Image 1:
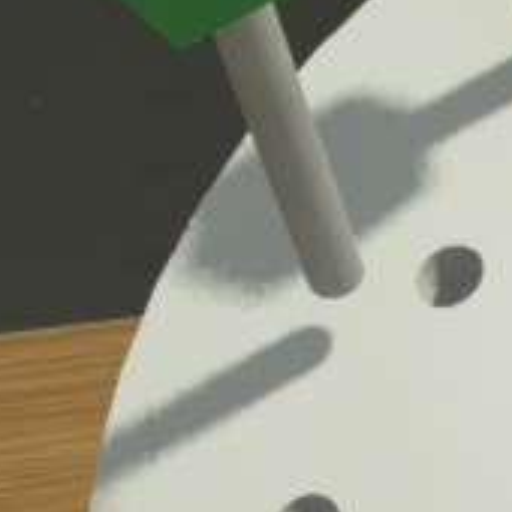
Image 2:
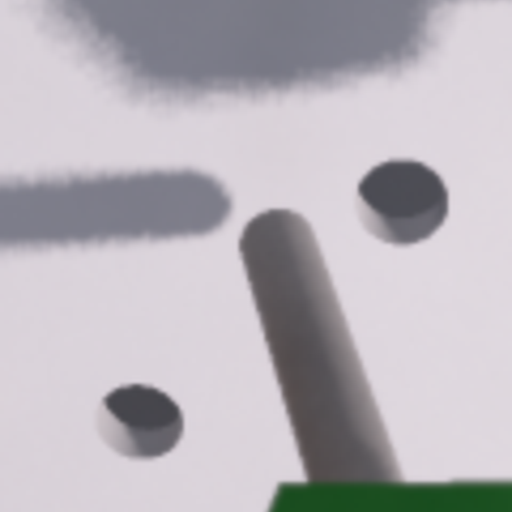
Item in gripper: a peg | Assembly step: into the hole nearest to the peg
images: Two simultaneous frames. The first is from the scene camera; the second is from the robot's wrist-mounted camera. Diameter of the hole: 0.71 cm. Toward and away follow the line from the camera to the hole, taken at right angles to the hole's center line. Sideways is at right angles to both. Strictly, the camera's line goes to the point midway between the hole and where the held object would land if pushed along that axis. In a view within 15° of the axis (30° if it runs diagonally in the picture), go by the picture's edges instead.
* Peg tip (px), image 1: (335, 275)
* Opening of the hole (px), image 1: (449, 276)
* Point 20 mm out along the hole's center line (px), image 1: (369, 158)
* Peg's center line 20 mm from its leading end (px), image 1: (285, 137)
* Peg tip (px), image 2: (277, 243)
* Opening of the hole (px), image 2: (401, 202)
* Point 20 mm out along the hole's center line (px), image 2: (403, 333)
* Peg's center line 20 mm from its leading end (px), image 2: (323, 382)
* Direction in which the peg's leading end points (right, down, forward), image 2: [-0.21, -0.56, 0.80]
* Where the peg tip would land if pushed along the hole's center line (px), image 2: (282, 199)
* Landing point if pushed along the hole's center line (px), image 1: (365, 315)
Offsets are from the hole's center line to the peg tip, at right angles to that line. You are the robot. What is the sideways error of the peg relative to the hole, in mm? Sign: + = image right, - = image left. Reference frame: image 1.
-9 mm
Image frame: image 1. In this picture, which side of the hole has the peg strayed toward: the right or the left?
It has strayed toward the left.
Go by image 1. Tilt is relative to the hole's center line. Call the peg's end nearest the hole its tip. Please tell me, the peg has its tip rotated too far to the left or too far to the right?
Too far to the left.
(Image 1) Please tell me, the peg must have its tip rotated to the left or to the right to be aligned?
To the right.
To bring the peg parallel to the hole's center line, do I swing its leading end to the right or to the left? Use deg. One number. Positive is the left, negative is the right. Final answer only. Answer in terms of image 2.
-11
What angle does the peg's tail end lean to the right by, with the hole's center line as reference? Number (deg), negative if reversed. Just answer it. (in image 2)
11
